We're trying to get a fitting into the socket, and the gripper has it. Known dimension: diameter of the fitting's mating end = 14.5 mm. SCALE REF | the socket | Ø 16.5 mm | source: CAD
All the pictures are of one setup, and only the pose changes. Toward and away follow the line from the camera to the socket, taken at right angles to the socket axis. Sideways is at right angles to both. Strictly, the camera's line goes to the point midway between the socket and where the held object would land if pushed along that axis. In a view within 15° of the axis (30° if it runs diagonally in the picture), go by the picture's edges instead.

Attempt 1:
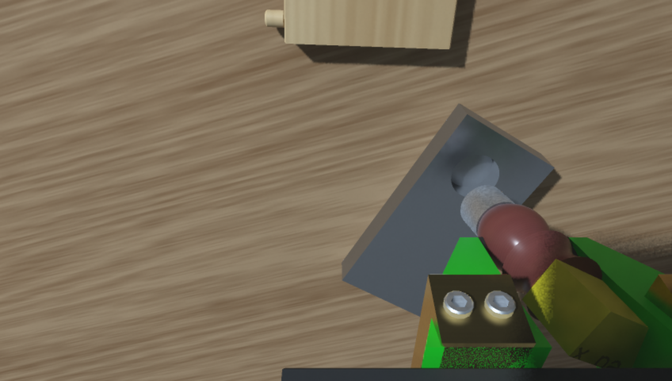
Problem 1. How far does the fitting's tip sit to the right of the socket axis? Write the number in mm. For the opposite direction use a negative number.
-2.8

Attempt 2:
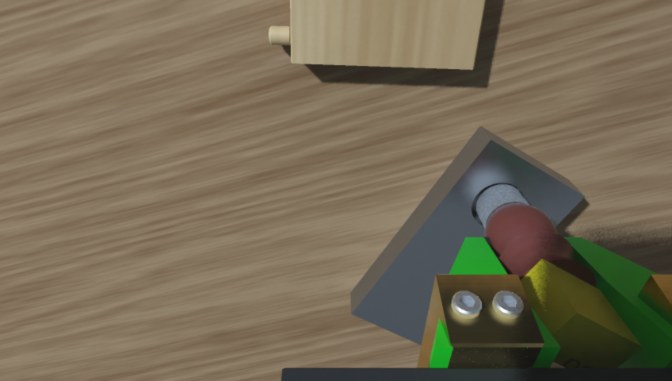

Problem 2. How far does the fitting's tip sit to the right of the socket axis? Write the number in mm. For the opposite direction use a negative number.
0.6

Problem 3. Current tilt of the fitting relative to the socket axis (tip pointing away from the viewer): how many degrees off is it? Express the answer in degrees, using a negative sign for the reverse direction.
0
